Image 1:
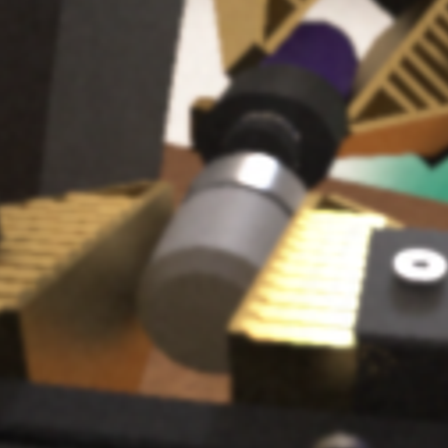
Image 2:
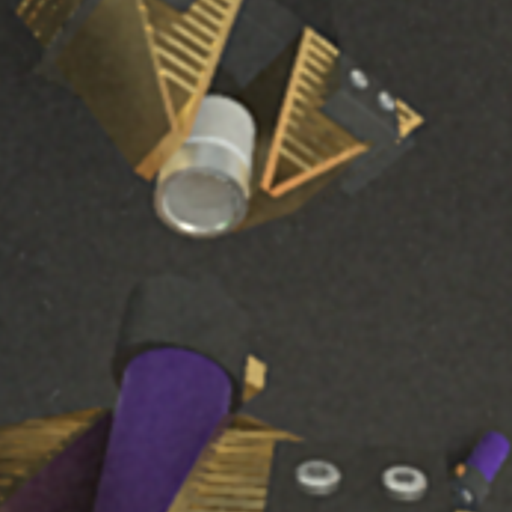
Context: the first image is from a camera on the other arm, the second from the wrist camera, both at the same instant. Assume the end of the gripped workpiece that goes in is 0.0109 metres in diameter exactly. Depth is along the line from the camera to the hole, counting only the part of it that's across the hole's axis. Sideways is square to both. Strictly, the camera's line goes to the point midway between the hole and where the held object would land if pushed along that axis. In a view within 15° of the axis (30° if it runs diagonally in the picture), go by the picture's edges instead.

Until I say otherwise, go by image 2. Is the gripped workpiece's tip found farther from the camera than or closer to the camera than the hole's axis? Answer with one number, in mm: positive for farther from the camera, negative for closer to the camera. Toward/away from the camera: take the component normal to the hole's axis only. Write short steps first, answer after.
Image 2: tip at [195, 293], hole at [200, 202]
Image 1: tip at [256, 162], hole at [248, 214]
Let g be the gap along the axis, d the offset away from image 2's camera, and s the offset to the right in image 2
s ≈ 1.2 mm
In image 2 it looks 14.3 mm out along the axis: 0.64 g + 0.77 d = 14.3
In image 1 it looks 7.2 mm out along the axis: 0.49 g - 0.85 d + 0.17 s = 7.2
Solving: g = 19.0 mm, d = 2.7 mm
=> +2.7

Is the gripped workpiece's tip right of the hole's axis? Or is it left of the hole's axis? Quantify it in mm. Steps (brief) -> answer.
Tip at [195, 293], hole at [200, 202]
Gap along the axis ≈ 19.0 mm
Pushed straight in, it lands at [205, 216]
Its miss has a component of 6.8 px right
Scale that way ≈ 5.8 px/mm
Offset = 6.8 / 5.8 = 1.2 mm
=> Right, 1.2 mm

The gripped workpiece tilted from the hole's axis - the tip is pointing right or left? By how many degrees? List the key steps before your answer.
Tip at [195, 293]
30 mm back along its center line: [165, 447]
If it were straight, that would be at [176, 449]
The difference has a component of 11.0 px left
At about 7.23 px/mm, that's 11.0 / 7.23 = 1.5 mm
Its rear end leans asin(1.5 / 30) = 3° that way, so its tip points right
=> Right, 3 deg
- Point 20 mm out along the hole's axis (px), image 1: [274, 148]
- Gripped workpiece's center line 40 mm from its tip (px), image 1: [308, 73]
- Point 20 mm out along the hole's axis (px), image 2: [189, 284]
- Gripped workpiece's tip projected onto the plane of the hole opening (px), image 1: [228, 226]
